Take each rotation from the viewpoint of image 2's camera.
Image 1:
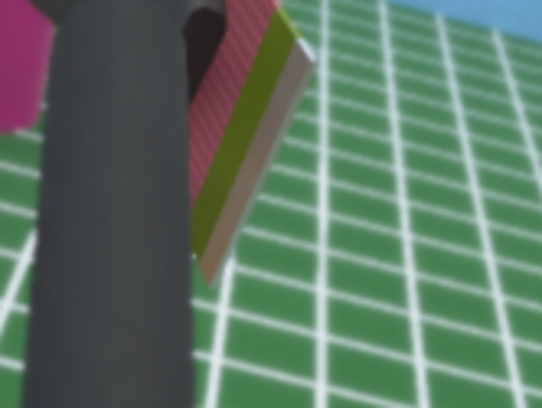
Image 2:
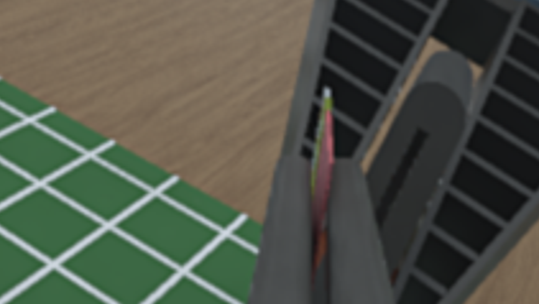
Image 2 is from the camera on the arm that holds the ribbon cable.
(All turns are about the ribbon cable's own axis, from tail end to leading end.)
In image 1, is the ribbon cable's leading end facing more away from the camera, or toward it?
toward
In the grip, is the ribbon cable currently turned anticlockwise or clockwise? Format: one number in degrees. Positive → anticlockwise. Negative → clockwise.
-9
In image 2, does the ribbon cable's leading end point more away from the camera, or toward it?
away
